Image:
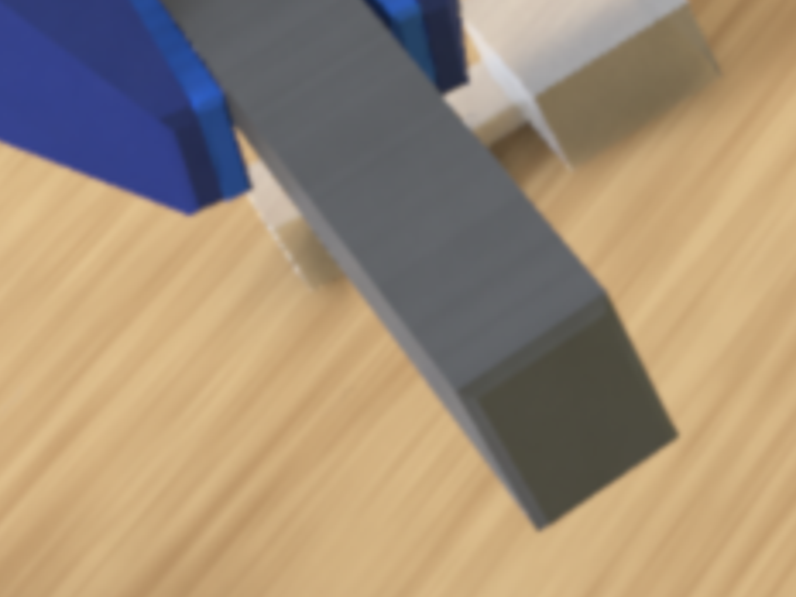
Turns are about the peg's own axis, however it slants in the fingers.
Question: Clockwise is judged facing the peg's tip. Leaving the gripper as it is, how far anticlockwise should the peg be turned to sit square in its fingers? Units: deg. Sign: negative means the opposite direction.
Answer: -9

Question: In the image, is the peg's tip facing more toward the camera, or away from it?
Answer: Toward
